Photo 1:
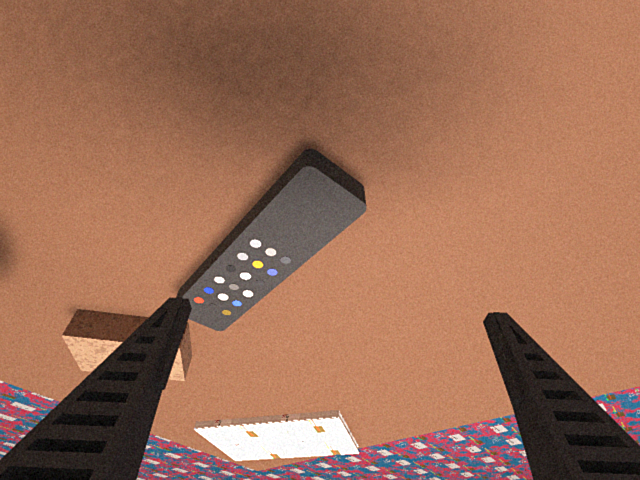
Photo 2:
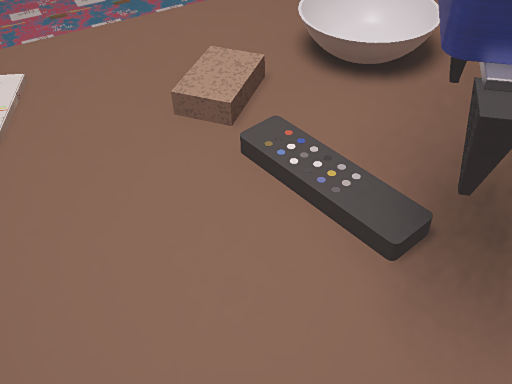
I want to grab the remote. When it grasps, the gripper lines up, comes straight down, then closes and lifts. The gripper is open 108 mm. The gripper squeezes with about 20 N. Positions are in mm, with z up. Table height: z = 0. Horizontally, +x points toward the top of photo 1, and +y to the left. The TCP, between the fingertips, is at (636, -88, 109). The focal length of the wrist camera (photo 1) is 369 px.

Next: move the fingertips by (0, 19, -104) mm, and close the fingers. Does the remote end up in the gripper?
No.

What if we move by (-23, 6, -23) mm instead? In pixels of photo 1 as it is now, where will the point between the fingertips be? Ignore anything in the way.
(323, 296)

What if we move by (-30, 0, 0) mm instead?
(336, 352)

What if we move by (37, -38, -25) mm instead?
(451, 187)

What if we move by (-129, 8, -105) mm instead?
(322, 297)
